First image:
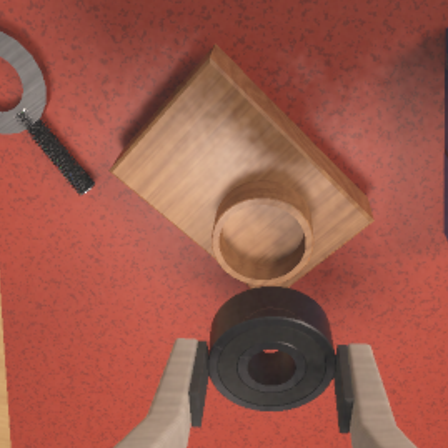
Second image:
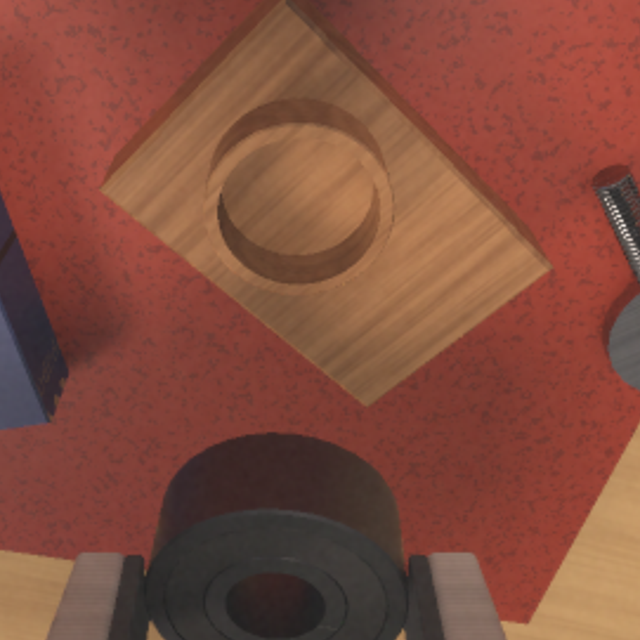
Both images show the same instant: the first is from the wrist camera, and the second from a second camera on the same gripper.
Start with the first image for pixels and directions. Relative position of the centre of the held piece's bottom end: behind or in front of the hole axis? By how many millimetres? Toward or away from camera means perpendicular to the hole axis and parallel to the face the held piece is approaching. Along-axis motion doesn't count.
In front, 10.6 mm
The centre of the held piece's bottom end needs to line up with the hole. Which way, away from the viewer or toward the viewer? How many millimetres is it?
Away, 10.6 mm
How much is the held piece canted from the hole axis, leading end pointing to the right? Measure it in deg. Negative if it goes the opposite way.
-3
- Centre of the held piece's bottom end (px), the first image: [270, 335]
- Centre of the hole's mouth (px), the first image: [262, 244]
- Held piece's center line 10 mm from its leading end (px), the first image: [271, 365]
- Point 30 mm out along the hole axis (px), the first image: [258, 299]
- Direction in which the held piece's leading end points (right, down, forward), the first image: [0.02, -0.57, 0.82]
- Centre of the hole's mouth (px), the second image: [299, 214]
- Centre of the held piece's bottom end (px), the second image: [279, 523]
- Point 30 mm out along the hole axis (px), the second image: [304, 311]
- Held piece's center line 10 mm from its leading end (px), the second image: [275, 600]
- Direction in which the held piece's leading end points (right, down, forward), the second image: [0.05, -0.48, 0.88]
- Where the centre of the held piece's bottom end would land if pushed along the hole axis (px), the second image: [278, 268]
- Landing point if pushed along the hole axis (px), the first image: [273, 215]
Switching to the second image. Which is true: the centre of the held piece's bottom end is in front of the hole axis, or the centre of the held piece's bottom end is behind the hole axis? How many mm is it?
Behind, 10.4 mm
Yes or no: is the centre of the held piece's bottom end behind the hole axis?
Yes
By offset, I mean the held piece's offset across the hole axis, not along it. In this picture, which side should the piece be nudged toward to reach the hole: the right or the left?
It should be nudged toward the right.
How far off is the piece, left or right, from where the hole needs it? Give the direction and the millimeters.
3.8 mm left
